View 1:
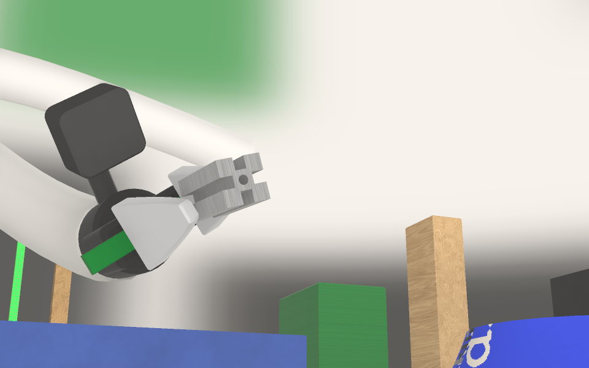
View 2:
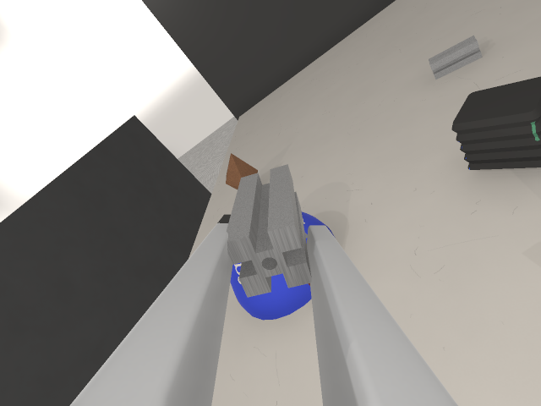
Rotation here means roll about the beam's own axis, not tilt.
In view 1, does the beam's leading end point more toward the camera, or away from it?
toward

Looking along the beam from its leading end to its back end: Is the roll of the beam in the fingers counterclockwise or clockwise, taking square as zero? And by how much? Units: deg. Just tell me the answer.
clockwise, 18°
